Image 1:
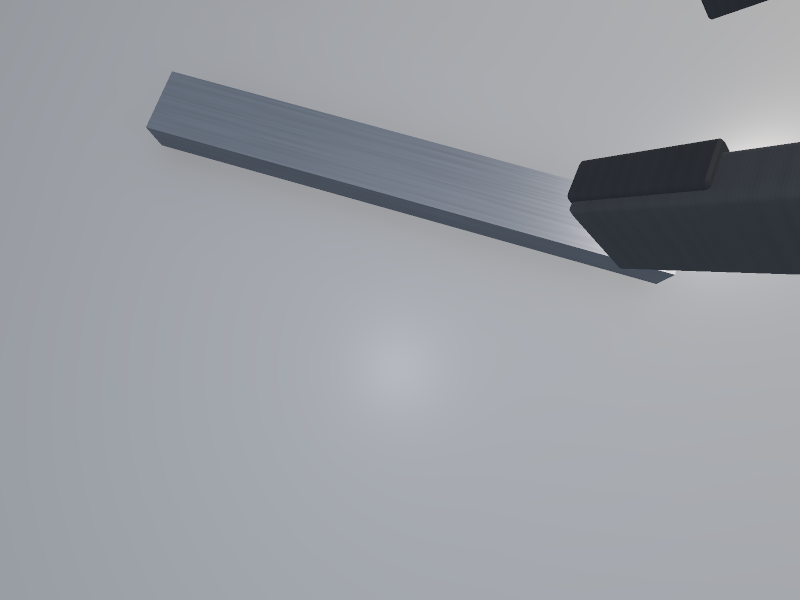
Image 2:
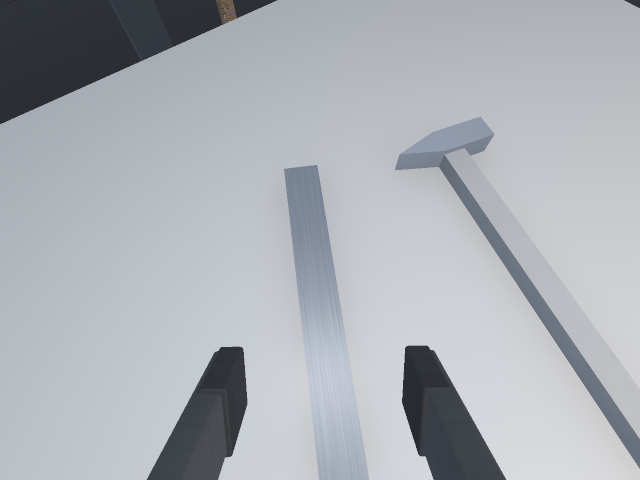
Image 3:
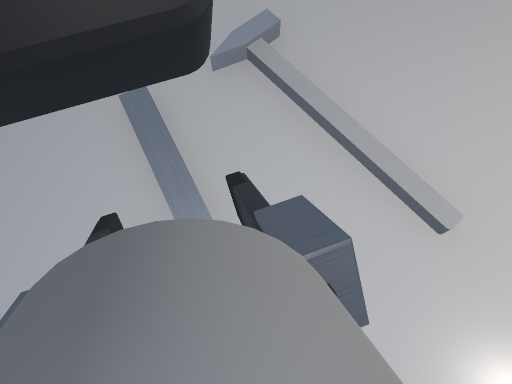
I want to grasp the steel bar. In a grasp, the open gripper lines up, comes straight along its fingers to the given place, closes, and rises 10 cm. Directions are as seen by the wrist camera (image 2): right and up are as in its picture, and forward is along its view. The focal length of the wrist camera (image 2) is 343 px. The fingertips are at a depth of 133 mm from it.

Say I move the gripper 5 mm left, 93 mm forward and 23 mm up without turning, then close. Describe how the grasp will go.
It's held firmly, and lifts cleanly.

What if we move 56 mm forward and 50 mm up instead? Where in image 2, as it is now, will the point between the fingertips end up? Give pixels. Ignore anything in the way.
[323, 245]
